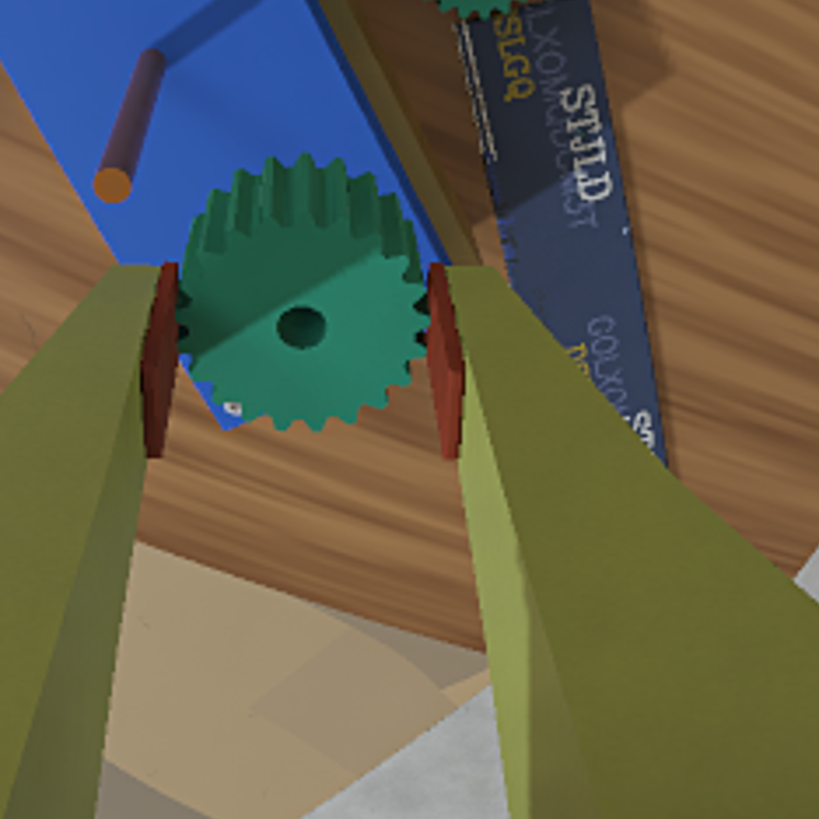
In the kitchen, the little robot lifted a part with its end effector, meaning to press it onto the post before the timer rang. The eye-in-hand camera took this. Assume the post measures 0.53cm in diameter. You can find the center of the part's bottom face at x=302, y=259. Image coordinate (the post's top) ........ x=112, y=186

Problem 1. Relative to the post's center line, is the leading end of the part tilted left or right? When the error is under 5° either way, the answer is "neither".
neither

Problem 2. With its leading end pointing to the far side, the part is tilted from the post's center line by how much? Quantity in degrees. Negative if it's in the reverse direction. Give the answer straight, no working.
-1

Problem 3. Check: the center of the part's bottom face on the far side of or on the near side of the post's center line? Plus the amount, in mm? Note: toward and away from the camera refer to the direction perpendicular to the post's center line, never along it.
far side, 2.8 mm

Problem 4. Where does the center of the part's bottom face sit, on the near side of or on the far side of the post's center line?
far side

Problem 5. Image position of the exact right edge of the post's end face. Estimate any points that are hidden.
x=131, y=188

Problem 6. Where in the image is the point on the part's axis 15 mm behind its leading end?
x=301, y=315

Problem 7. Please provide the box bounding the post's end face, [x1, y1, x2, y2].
[93, 168, 131, 203]

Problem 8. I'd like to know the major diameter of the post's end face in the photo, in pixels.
39 px

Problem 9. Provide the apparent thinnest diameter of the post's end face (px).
35 px

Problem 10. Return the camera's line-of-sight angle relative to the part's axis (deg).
27°

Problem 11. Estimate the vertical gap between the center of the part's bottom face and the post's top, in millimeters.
8.8 mm

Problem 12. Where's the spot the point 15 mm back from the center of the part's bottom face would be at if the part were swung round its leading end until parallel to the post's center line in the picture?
x=303, y=314

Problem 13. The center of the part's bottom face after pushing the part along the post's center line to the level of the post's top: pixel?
x=301, y=231
